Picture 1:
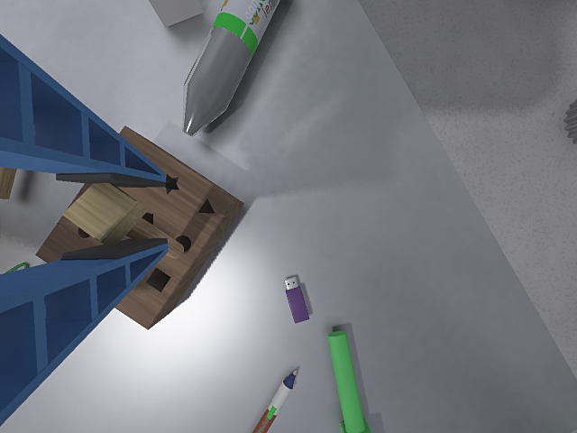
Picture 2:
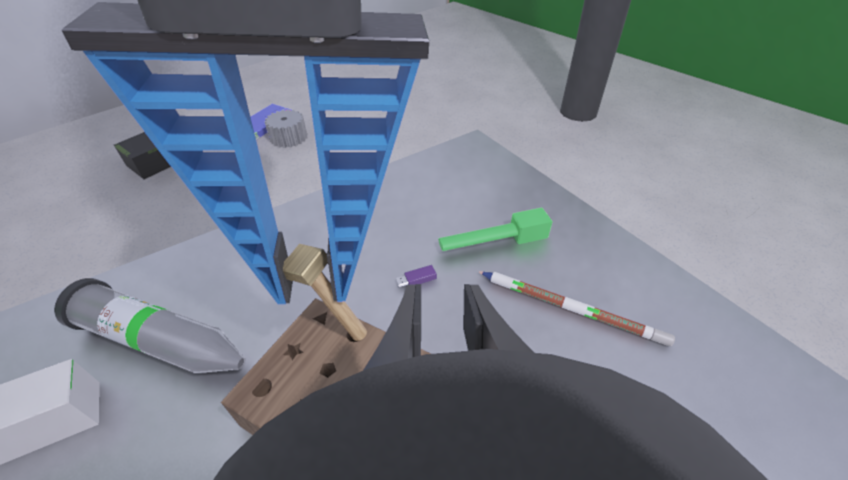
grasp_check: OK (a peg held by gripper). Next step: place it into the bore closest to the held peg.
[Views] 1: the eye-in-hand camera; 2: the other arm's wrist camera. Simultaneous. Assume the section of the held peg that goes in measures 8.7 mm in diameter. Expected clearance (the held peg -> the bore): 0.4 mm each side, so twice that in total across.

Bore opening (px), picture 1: [182, 243]
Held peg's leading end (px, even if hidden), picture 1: [176, 250]
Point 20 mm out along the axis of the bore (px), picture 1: [167, 246]
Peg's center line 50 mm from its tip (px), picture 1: [128, 223]
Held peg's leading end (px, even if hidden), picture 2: [360, 334]
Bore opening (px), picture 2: [354, 335]
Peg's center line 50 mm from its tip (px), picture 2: [318, 281]
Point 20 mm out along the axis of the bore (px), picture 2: [350, 314]
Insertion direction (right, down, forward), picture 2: [0.01, 0.70, 0.72]
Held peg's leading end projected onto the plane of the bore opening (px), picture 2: [360, 337]
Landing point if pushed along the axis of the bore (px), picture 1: [179, 250]

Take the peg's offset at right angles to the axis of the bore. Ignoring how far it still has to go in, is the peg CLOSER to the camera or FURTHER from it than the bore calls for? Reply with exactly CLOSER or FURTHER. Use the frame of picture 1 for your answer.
FURTHER

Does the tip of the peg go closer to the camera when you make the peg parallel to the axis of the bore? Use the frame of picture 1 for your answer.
Yes

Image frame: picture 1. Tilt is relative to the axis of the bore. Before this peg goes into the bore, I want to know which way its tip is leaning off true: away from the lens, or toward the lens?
Away from the lens

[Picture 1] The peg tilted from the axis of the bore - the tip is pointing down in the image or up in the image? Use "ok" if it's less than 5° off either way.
Down

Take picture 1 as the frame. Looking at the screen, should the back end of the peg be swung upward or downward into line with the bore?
downward

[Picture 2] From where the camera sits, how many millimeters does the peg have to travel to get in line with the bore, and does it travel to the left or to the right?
3.1 mm, to the left

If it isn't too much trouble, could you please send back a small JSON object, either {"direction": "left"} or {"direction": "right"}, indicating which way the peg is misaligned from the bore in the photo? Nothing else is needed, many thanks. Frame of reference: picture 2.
{"direction": "right"}
